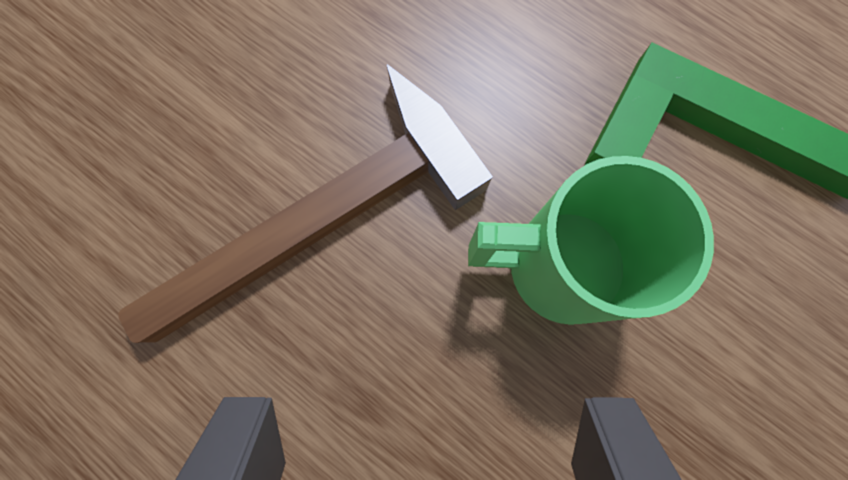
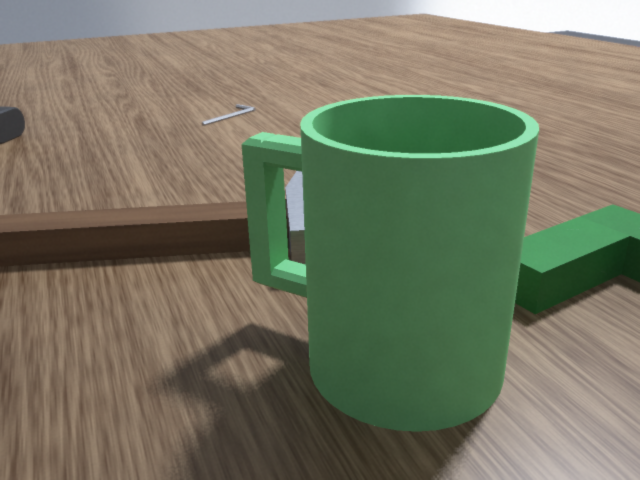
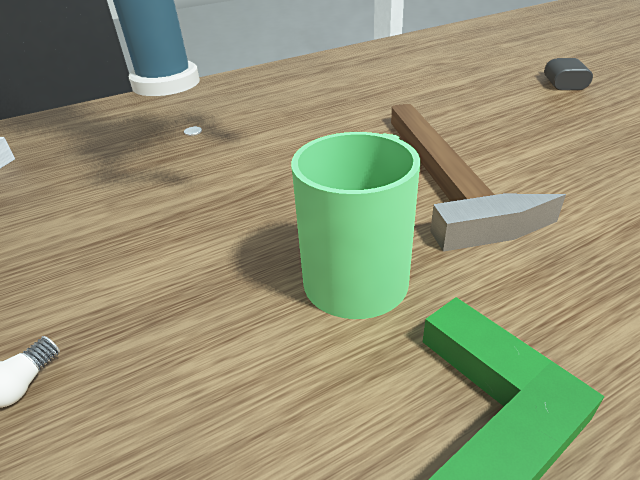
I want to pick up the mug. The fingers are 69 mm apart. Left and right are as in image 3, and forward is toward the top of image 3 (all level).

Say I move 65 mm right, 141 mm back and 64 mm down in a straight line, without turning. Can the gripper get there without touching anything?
Yes.
